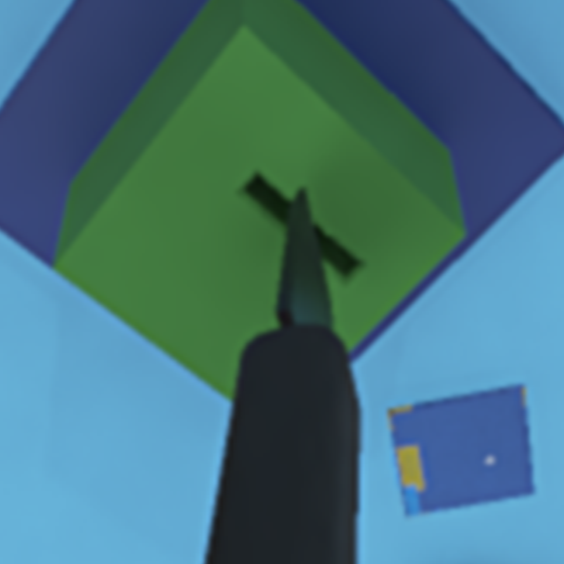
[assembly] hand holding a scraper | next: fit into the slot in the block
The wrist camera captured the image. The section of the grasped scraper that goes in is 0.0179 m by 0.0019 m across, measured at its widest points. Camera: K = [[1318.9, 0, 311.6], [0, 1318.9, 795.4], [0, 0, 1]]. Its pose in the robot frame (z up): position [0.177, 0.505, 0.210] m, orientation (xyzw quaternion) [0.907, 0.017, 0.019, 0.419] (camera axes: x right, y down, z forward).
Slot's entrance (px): (302, 229)
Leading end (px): (315, 245)
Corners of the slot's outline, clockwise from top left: (257, 175), (360, 265), (345, 280), (242, 192)
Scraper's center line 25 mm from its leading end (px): (307, 324)
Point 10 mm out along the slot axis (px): (304, 265)
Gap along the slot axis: 2.4 mm
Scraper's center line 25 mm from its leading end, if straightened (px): (320, 342)
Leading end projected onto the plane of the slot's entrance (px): (315, 237)
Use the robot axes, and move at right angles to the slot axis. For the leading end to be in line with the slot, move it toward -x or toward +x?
-x
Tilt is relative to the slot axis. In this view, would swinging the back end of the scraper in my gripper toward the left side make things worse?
Yes
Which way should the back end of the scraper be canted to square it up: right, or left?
It should be canted right.
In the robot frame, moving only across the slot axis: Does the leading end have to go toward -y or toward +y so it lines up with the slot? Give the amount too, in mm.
+y, 1.0 mm
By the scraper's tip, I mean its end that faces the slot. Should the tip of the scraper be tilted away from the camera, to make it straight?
No
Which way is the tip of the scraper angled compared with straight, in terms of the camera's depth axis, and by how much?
Away from the camera, 6°
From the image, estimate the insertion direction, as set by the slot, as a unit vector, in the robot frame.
[0.00, 0.00, -1.00]
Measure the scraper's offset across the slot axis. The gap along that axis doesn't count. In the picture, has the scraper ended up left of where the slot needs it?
No
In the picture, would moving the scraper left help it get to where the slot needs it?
Yes
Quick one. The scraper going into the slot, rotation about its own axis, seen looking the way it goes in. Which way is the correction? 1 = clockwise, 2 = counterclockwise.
2
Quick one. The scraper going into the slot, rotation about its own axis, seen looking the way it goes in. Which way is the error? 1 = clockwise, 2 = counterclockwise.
1
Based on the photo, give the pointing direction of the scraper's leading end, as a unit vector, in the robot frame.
[0.07, -0.09, -0.99]
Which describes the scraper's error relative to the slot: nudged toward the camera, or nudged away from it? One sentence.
It's nudged away from the camera.
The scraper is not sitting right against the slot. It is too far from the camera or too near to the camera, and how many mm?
Too far from the camera, by 1.1 mm.
